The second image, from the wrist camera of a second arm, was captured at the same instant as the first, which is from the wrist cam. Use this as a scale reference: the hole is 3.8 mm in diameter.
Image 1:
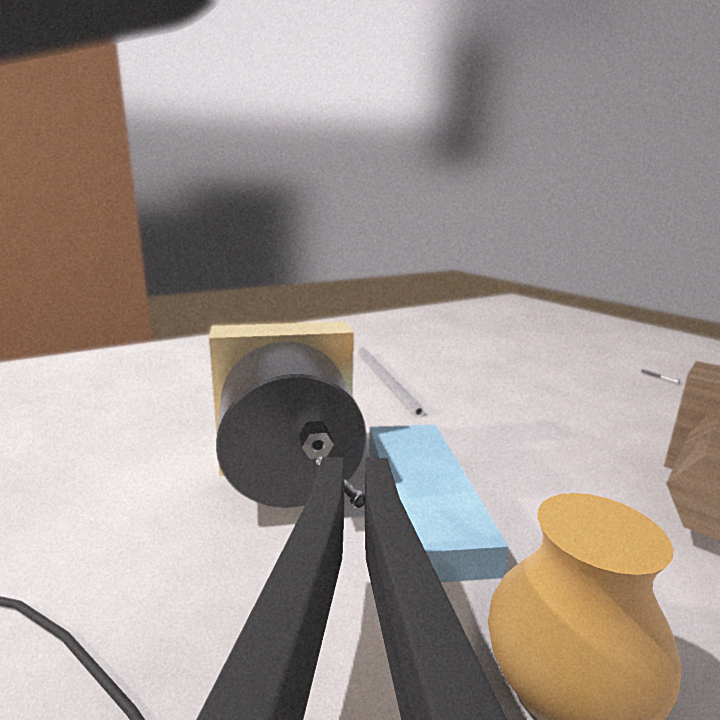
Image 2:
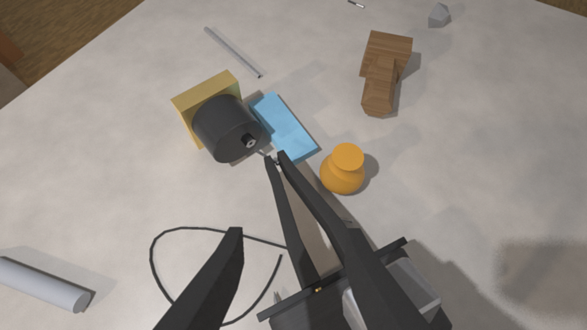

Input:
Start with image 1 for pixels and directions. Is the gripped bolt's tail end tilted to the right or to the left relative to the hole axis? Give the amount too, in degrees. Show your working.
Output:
Tip at (319, 460)
20 mm back along its center line: (350, 491)
If it were straight, that would be at (329, 496)
The difference has a component of 21.5 px to the right
At about 3.42 px/mm, that's 21.5 / 3.42 = 6.3 mm
Its tail end leans asin(6.3 / 20) = 18° that way, so its tip points to the left
=> Right, 18°

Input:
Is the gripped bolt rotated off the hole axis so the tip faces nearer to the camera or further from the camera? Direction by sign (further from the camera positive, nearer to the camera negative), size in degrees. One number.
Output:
-4

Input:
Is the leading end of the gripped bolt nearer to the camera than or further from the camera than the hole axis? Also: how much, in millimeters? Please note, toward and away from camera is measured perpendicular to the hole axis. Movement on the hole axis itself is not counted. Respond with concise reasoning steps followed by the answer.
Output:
Image 1: tip at (319, 460), hole at (318, 446)
Image 2: tip at (255, 150), hole at (251, 143)
Let g be the gap along the axis, d the offset away from image 1's camera, and s the offset to the right in image 1
s ≈ -0.8 mm
In image 1 it looks 4.6 mm out along the axis: 0.5 g + 0.86 d = 4.6
In image 2 it looks 7.4 mm out along the axis: 0.88 g + 0.48 d + 0.01 s = 7.4
Solving: g = 8.1 mm, d = 0.7 mm
=> Further, 0.7 mm
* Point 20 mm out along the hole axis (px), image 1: (327, 478)
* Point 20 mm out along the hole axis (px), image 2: (263, 158)
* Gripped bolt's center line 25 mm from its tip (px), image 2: (278, 163)
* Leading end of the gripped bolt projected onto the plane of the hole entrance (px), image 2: (250, 144)
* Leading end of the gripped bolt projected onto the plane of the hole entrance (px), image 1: (316, 448)
